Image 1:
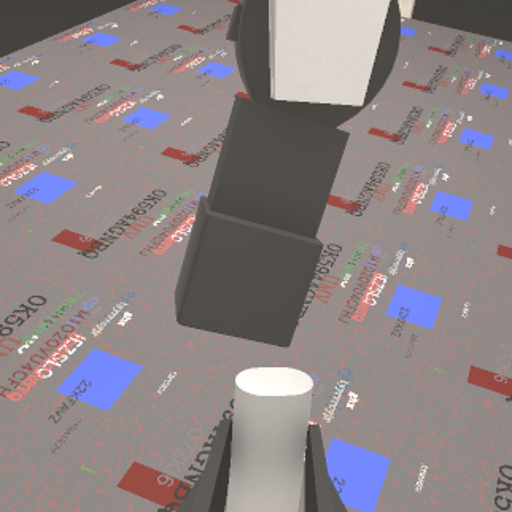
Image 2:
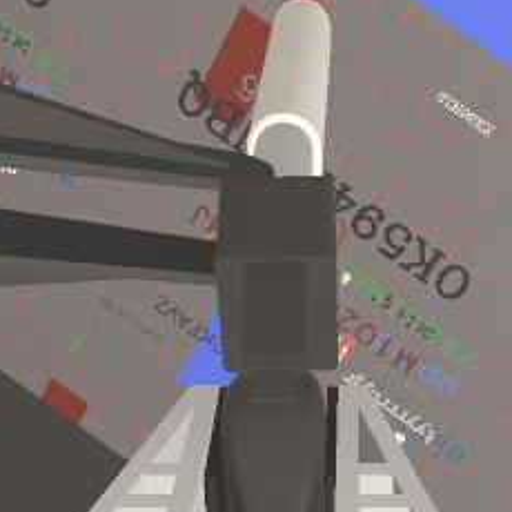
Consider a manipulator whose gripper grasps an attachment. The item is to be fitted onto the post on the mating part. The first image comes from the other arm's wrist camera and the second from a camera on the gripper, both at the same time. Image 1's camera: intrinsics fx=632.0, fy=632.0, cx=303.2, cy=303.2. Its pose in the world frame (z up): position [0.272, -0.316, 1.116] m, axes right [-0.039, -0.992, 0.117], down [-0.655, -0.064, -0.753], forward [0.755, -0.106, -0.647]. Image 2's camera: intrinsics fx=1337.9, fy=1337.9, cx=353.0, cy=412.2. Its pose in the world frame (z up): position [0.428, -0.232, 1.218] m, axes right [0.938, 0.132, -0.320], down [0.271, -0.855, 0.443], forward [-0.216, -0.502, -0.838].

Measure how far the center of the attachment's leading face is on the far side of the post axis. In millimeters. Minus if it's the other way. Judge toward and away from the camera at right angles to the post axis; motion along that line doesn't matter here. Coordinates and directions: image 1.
1

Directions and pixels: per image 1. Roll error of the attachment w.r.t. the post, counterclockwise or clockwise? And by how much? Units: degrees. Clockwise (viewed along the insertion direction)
1° clockwise

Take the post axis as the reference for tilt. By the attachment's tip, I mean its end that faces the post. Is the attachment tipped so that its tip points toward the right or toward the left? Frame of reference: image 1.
Its tip points toward the left.

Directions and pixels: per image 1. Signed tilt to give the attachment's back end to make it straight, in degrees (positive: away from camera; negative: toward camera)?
-4°

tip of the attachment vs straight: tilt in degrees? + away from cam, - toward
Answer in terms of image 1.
-4°

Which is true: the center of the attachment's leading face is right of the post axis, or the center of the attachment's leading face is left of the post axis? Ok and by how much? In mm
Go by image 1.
10 mm left

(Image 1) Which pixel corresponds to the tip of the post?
(274, 381)

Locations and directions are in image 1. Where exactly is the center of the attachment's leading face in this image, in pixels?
(230, 319)

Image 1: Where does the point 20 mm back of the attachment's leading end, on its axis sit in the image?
(259, 222)

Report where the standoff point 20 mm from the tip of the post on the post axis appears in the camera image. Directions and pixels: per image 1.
(283, 288)

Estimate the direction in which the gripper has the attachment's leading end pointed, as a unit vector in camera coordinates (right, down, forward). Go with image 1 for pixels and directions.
[-0.31, 0.91, 0.28]

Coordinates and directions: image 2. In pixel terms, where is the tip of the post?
(270, 257)

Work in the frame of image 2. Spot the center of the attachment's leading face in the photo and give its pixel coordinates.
(279, 233)

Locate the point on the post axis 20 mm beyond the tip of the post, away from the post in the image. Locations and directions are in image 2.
(263, 308)

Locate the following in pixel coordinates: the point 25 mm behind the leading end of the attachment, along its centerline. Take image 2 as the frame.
(278, 335)

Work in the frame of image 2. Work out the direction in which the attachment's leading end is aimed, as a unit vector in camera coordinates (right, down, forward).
[-0.04, -0.69, 0.73]

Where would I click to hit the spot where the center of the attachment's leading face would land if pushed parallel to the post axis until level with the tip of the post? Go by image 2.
(282, 204)

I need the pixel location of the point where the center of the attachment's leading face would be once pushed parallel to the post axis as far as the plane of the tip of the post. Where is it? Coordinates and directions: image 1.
(226, 375)

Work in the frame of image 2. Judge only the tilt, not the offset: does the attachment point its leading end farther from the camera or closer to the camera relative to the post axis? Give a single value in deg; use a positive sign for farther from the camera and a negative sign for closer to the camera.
-12

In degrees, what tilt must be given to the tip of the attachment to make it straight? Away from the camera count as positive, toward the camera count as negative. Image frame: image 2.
+12°
